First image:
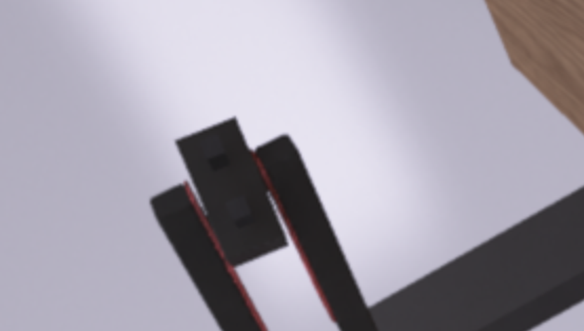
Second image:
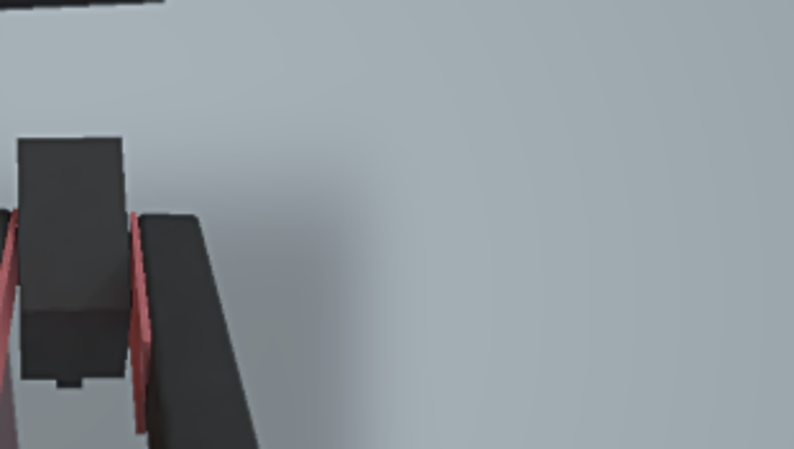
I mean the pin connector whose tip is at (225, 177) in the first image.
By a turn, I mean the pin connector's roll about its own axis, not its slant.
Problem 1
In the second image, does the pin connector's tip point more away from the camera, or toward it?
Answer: away
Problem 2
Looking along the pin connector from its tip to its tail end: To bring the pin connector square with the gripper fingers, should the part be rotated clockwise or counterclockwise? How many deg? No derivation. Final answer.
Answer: counterclockwise, 4°
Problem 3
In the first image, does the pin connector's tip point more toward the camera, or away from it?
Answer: toward
